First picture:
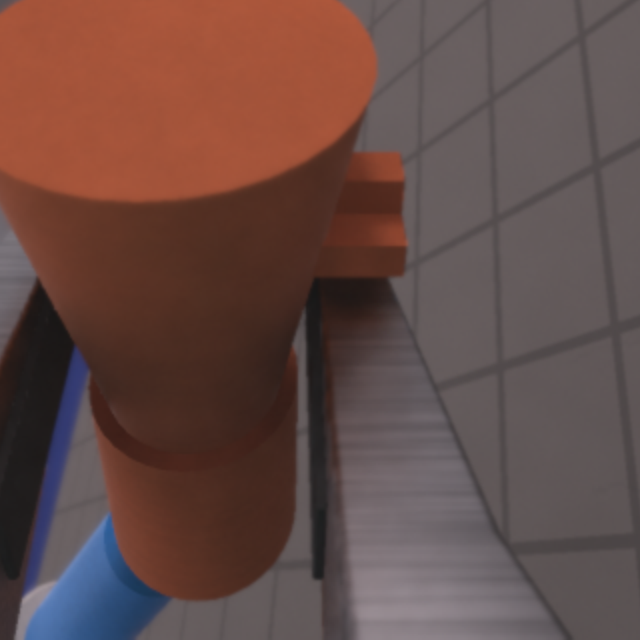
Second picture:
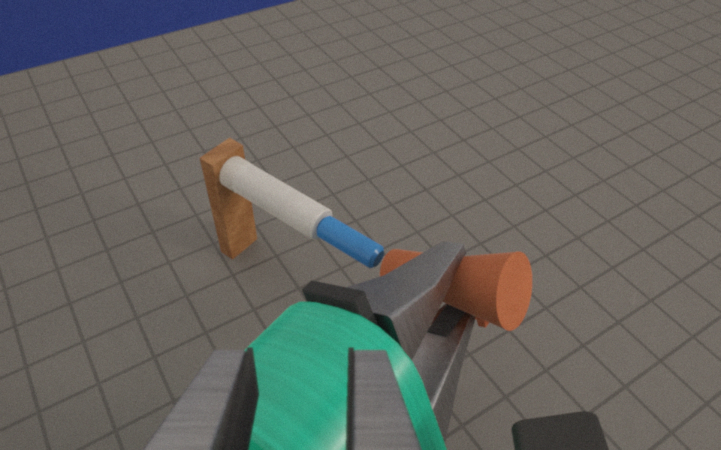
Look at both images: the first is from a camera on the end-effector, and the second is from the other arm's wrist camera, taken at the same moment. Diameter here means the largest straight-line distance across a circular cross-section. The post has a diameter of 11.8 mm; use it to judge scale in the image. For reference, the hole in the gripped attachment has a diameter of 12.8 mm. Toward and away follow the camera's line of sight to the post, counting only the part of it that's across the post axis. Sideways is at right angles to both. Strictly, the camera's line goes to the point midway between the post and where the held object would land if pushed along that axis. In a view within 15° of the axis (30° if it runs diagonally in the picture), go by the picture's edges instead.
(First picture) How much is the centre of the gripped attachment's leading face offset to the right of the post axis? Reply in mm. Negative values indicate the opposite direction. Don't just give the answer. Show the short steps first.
Leading end at (205, 503), post at (158, 533)
Gap along the axis ≈ 8.2 mm
Pushed straight on, it lands at (176, 537)
Its miss has a component of 16.3 px to the right
Scale that way ≈ 9.08 px/mm
Offset = 16.3 / 9.08 = 1.8 mm
Answer: +1.8
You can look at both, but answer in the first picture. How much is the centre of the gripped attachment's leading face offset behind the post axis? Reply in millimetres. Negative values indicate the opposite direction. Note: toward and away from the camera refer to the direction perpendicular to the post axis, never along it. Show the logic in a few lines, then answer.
The first picture: leading end at (205, 503), post at (158, 533)
The second picture: leading end at (393, 270), post at (378, 258)
Let g be the gap along the axis, d the offset away from the first picture's camera, and s the offset to the right in the first picture
s ≈ 1.8 mm
In the first picture it looks 5.4 mm out along the axis: 0.52 g + 0.85 d - 0.01 s = 5.4
In the second picture it looks 8.4 mm out along the axis: 0.94 g + 0.32 d + 0.1 s = 8.4
Solving: g = 8.3 mm, d = 1.3 mm
Answer: +1.3
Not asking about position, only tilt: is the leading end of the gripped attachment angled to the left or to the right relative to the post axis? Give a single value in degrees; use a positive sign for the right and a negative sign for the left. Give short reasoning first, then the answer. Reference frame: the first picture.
Leading end at (205, 503)
50 mm back along its center line: (176, 156)
If it were straight, that would be at (451, 216)
The difference has a component of 238.6 px to the left
At about 12.38 px/mm, that's 238.6 / 12.38 = 19.3 mm
Its back end leans asin(19.3 / 50) = 23° that way, so its leading end points to the right
Answer: +23
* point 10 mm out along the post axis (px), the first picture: (192, 492)
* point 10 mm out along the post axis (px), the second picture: (396, 269)
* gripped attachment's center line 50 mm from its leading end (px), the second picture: (492, 287)
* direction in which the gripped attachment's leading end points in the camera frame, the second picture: [-0.76, -0.08, 0.65]
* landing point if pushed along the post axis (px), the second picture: (378, 261)
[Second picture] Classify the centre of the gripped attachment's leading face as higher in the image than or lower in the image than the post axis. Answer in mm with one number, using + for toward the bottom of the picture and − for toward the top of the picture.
+1.3
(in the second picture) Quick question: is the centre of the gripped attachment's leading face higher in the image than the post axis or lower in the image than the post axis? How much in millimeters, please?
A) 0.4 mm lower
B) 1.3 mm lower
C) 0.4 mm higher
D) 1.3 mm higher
B
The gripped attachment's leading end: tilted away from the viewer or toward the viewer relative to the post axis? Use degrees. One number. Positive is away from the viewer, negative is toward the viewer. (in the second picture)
+21
